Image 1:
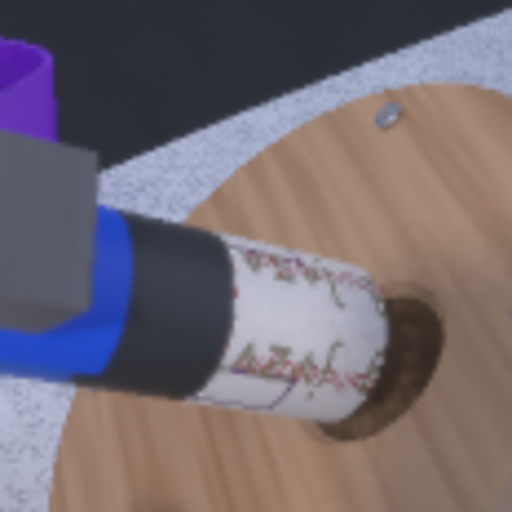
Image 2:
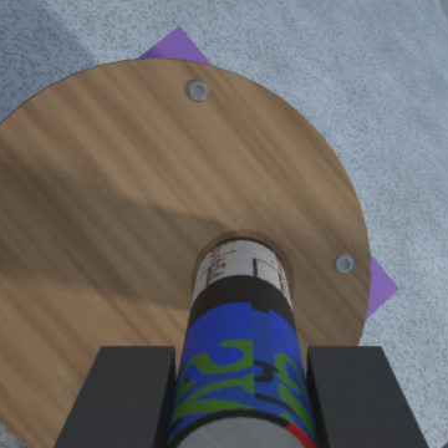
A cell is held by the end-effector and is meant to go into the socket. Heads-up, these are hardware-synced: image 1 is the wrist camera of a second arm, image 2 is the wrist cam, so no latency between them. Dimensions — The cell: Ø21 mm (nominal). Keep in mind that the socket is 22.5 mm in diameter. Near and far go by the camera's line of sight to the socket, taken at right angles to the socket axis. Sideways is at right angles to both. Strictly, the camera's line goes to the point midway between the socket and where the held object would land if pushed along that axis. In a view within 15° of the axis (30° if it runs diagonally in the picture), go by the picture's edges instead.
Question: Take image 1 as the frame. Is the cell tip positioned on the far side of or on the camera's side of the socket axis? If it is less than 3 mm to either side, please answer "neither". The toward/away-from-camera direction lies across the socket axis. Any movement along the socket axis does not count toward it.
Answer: neither
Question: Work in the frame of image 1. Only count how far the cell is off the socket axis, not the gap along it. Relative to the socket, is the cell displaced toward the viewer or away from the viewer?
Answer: Away from the viewer
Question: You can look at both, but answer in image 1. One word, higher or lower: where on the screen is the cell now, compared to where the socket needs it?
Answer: lower
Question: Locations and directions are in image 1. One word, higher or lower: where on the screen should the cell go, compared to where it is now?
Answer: higher
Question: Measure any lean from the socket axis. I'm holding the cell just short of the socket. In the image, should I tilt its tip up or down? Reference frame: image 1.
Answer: Down
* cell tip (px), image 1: (336, 343)
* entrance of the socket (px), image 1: (367, 360)
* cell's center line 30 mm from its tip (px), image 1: (138, 305)
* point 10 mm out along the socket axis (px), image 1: (321, 321)
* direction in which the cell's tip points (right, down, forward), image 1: [0.82, 0.12, 0.56]
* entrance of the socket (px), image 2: (243, 282)
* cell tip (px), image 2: (241, 282)
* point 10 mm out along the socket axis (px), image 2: (251, 281)
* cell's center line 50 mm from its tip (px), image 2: (241, 397)
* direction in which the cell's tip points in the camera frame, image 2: [0.00, -0.32, 0.95]
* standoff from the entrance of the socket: 5.0 mm
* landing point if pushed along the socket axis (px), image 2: (237, 282)
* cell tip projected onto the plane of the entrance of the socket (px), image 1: (358, 362)
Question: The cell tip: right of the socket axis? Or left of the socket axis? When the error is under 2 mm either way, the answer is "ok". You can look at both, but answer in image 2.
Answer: ok
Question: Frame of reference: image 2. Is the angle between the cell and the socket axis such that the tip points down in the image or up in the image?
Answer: up
